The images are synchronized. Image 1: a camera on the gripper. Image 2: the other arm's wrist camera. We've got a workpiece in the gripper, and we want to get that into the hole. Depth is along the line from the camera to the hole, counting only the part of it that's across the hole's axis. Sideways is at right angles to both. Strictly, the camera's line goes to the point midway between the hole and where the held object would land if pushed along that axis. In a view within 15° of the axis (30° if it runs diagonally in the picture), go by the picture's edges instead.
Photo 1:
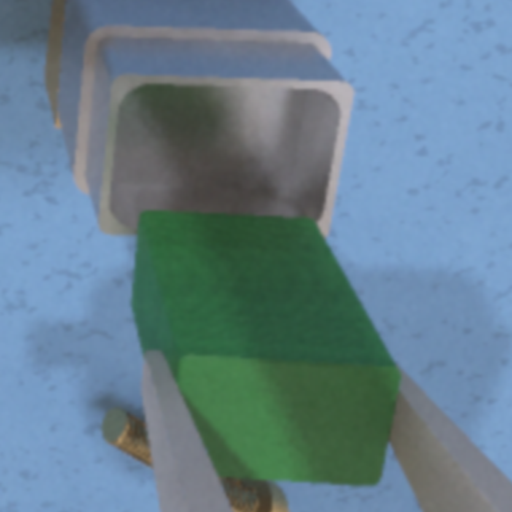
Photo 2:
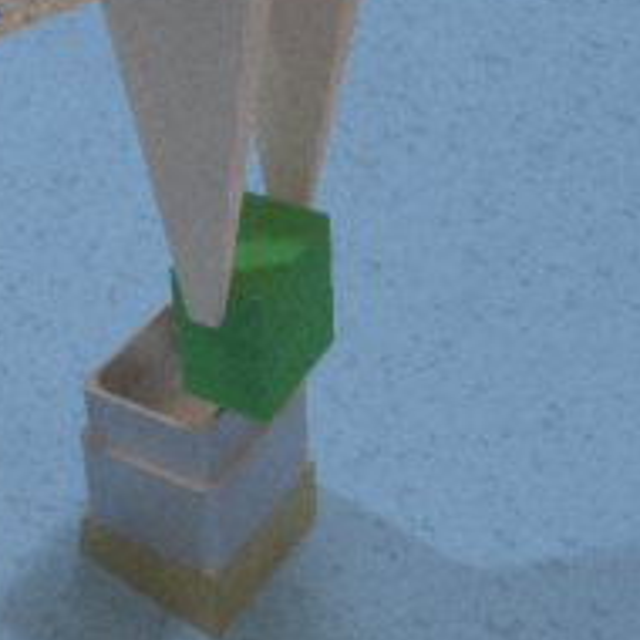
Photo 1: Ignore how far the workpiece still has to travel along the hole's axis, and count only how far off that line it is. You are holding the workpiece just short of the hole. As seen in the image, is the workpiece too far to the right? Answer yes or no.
No

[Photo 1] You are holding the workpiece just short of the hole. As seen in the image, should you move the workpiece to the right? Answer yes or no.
Yes

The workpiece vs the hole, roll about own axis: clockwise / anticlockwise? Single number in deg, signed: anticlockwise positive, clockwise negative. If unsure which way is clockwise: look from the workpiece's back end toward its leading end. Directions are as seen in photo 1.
1

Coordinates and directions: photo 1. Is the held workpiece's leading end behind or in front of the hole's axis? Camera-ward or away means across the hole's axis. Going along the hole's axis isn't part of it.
Behind

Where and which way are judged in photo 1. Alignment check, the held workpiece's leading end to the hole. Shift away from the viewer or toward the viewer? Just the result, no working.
Toward
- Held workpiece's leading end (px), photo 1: [221, 264]
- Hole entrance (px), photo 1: [222, 160]
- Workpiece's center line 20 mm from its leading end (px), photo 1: [256, 356]
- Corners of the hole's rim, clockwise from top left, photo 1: [120, 82], [345, 89], [319, 235], [106, 227]
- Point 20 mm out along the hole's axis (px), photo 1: [263, 238]
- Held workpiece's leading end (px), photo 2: [259, 365]
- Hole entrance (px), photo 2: [189, 357]
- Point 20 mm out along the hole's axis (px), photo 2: [183, 281]
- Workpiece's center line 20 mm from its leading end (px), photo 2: [253, 289]
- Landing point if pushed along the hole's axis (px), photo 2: [259, 382]
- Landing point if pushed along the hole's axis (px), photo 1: [213, 246]
